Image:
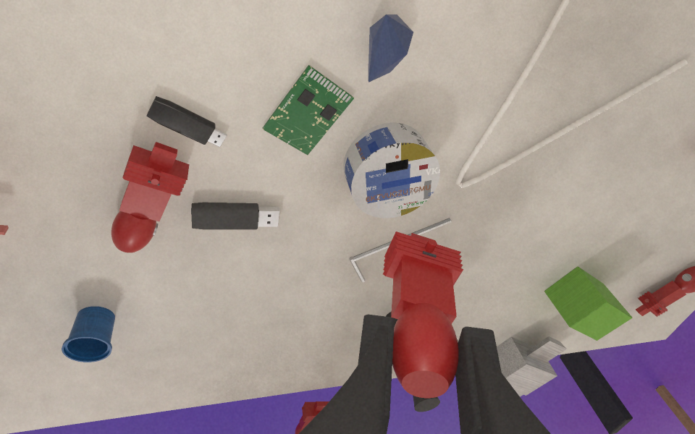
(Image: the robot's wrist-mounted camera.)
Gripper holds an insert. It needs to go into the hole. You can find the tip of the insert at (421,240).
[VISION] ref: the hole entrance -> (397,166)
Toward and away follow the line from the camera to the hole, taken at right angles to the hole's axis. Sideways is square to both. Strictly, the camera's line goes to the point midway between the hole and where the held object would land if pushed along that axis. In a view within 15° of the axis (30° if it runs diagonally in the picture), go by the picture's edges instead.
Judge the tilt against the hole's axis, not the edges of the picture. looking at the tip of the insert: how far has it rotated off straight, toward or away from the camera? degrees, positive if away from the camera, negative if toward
+14°
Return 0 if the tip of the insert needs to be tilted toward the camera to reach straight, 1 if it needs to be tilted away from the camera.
0
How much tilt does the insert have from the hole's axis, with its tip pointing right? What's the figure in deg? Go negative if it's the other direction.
14
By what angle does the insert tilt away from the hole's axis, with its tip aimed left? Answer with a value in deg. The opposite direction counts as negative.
-14
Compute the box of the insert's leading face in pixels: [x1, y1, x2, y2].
[408, 232, 435, 247]
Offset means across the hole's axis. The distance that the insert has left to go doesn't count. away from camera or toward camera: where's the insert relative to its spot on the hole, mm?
toward camera, 7.1 mm
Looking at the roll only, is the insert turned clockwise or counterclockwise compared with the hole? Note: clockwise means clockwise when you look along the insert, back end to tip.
clockwise
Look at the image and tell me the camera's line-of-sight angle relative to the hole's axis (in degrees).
39
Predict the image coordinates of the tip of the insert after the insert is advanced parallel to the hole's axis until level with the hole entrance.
(382,161)
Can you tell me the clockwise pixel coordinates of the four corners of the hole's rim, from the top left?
(386,163), (407,159), (407,168), (386,172)
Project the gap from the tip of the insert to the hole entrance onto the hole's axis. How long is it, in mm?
59.9 mm
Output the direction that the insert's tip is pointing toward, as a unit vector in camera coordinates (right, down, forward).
[0.13, -0.57, 0.81]
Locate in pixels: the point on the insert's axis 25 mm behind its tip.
(422,282)
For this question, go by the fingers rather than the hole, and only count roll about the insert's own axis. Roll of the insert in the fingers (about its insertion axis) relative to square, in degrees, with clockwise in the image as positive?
14°
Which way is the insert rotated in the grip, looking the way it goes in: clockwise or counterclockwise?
clockwise
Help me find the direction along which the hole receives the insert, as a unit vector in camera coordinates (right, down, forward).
[-0.20, -0.64, 0.74]
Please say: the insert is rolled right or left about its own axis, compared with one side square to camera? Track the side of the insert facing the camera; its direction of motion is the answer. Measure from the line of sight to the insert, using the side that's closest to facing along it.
right
